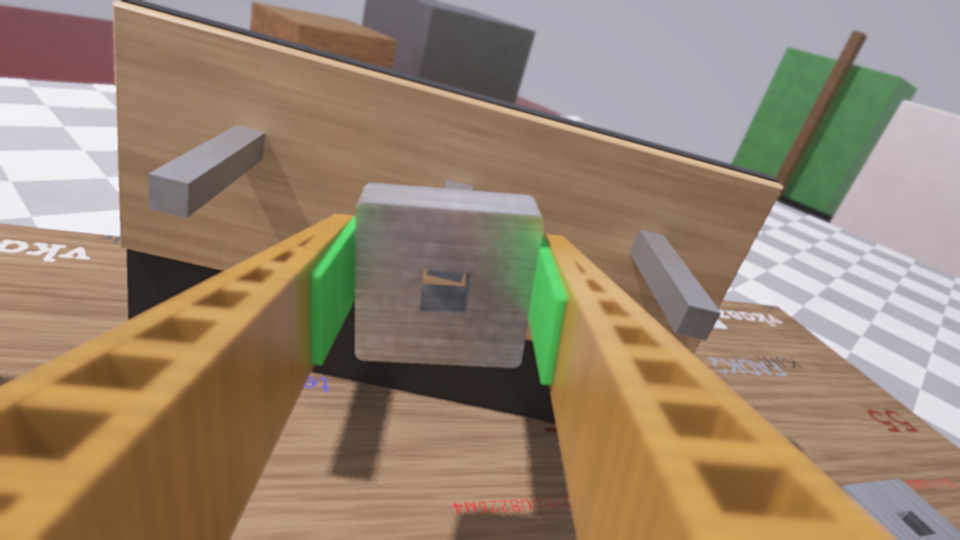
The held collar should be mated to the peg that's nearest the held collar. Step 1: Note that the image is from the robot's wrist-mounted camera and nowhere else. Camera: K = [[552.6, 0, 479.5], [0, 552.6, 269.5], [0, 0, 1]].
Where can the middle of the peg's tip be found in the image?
(448, 263)
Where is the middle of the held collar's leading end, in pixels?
(445, 265)
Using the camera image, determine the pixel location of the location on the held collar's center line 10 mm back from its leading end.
(445, 285)
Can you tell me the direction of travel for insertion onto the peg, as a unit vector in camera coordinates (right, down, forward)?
[0.00, -0.45, 0.89]
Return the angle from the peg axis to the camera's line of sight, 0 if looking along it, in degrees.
26 deg
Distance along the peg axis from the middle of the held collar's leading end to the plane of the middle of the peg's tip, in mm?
1.4 mm
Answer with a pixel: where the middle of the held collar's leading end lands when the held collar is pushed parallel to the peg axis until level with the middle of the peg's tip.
(445, 263)
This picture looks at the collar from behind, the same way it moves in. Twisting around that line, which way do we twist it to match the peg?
Clockwise.
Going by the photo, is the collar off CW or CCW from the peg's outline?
It's off 9° CCW.
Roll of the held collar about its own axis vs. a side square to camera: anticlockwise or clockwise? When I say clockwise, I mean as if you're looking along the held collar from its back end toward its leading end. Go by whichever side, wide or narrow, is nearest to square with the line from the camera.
clockwise
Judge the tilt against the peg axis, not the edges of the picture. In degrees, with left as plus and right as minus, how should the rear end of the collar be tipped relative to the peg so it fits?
+3°
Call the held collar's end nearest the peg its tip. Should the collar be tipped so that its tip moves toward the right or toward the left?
Its tip should move toward the right.
